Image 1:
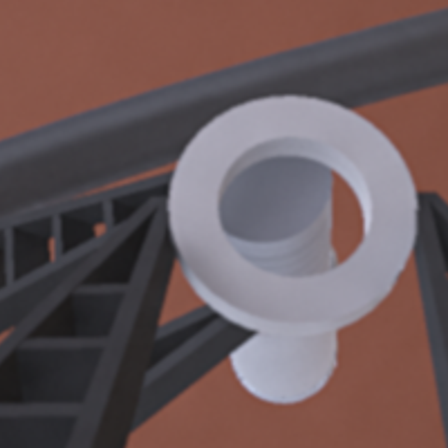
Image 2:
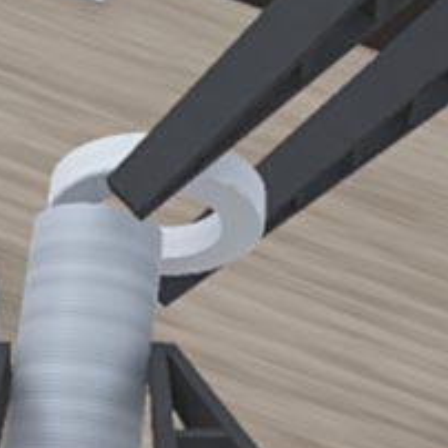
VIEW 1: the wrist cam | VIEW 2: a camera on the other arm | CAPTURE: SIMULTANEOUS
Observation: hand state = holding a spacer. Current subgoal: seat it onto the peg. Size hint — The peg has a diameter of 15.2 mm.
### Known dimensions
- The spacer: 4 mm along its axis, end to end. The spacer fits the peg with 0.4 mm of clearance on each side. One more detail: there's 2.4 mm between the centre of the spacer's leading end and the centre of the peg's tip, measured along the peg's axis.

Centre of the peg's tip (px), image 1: [263, 178]
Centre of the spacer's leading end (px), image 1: [291, 222]
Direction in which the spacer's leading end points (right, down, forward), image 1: [-0.11, 0.38, 0.92]
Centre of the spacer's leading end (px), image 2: [155, 225]
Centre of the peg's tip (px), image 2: [98, 231]
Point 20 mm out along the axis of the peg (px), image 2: [117, 80]
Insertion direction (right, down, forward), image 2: [-0.11, 0.95, -0.30]
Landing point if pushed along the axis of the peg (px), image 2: [153, 244]
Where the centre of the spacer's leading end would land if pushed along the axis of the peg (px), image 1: [291, 229]

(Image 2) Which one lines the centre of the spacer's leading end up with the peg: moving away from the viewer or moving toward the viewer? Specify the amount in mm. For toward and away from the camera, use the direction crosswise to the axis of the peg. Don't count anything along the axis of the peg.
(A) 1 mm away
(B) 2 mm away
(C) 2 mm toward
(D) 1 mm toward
C

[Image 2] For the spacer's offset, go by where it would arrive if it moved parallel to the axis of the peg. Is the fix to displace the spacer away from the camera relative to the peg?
No

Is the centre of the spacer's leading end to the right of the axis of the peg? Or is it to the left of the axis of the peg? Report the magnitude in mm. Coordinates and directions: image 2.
Right, 7 mm

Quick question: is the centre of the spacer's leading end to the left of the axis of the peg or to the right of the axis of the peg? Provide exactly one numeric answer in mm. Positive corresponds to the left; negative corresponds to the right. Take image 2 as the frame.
-7

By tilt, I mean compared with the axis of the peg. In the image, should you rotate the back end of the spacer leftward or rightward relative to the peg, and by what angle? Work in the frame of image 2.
Rightward, 1.9°

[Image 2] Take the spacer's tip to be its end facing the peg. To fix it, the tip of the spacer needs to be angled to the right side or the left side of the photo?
It needs to be angled to the left side.

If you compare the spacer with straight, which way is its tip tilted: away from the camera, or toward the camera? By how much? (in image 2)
Toward the camera, 6.4 degrees

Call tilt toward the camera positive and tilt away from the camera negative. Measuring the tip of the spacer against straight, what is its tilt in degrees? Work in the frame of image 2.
+6.4°
